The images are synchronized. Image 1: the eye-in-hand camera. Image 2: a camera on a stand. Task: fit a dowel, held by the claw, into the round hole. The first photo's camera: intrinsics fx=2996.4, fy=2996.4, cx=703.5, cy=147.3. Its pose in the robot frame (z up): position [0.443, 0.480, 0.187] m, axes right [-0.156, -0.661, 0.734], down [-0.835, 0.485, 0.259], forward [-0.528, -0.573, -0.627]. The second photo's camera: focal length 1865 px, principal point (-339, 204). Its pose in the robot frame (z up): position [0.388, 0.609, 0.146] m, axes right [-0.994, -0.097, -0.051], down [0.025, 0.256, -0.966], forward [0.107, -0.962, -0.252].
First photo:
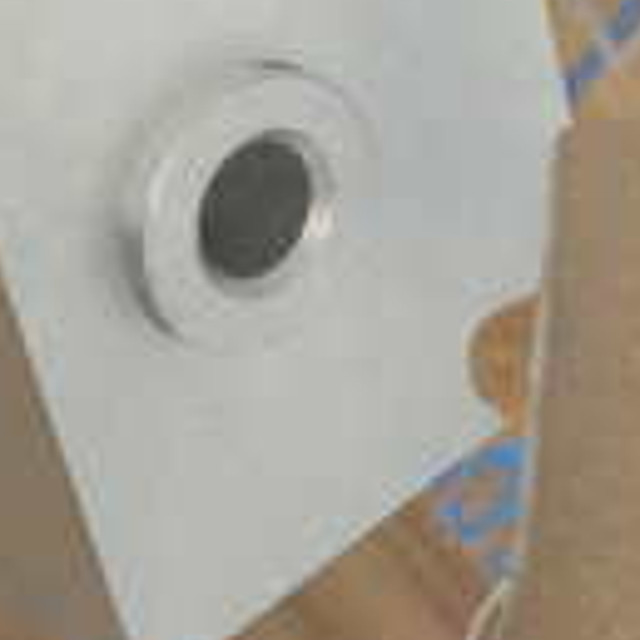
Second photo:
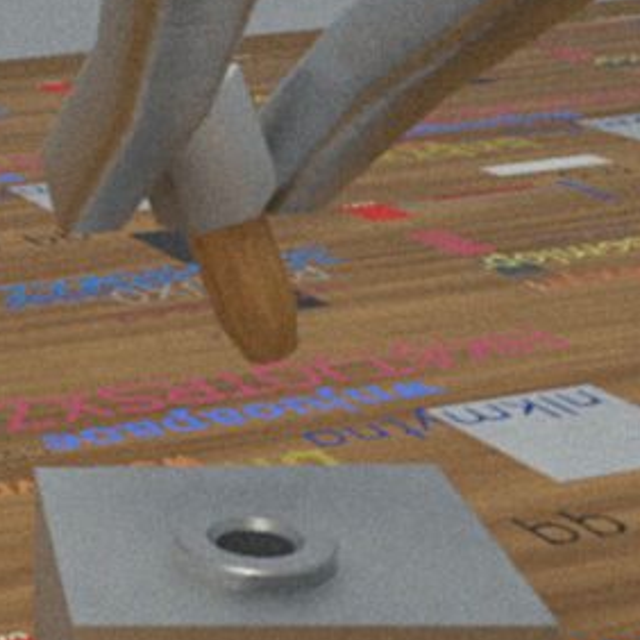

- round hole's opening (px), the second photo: (255, 537)
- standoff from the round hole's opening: 25.6 mm
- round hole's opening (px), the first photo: (267, 214)
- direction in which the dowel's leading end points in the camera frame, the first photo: [-0.54, -0.01, 0.84]

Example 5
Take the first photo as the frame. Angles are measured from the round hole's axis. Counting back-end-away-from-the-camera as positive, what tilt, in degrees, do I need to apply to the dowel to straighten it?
20 degrees

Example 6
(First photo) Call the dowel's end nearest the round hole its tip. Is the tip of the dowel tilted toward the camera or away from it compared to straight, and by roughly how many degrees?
Away from the camera, 20°
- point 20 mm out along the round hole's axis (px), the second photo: (260, 386)

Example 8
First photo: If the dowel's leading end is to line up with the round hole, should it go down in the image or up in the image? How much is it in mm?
2.1 mm up

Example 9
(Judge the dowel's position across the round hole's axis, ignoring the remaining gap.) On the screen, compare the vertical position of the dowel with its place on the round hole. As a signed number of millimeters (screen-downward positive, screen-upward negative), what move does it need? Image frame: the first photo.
-2.1 mm
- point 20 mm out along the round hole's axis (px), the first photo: (475, 303)
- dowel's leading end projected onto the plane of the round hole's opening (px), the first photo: (243, 240)
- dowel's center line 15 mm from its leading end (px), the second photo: (232, 243)

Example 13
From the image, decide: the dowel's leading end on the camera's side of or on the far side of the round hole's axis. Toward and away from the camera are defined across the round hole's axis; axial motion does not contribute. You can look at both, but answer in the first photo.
camera's side
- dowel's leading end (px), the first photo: (514, 358)
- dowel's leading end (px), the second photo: (271, 349)

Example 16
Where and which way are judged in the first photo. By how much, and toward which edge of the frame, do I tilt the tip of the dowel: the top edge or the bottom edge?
8° toward the top edge

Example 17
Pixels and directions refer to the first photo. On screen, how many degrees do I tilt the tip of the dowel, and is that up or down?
8°, up
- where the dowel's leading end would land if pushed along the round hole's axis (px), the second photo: (264, 545)

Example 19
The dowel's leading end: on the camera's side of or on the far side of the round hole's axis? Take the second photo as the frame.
camera's side

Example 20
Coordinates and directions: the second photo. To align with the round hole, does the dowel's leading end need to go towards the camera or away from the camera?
away
